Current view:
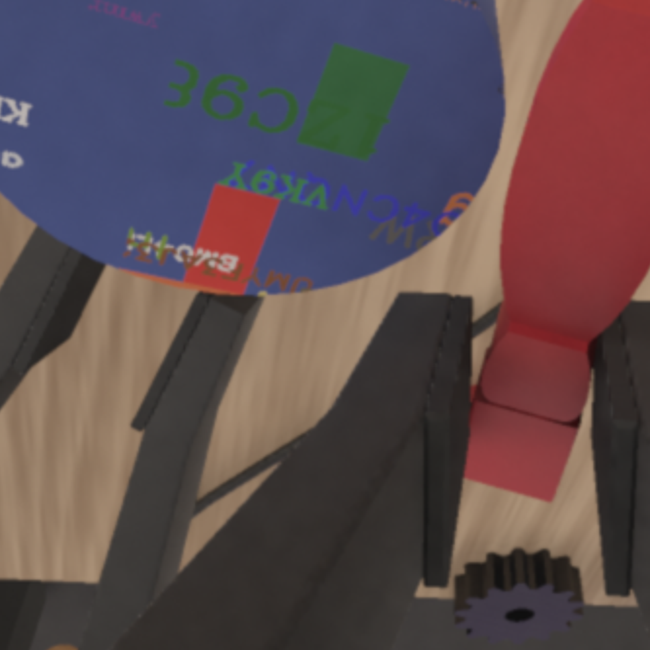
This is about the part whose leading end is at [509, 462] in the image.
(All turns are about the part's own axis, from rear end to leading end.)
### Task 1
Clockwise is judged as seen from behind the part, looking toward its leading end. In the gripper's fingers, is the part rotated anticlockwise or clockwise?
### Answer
Clockwise
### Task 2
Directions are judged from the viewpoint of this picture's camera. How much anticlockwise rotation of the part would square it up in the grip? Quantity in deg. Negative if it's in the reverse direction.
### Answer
9
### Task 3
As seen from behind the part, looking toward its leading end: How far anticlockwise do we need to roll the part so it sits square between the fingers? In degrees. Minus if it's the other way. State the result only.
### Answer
9
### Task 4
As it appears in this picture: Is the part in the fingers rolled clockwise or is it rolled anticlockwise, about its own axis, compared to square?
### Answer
Clockwise
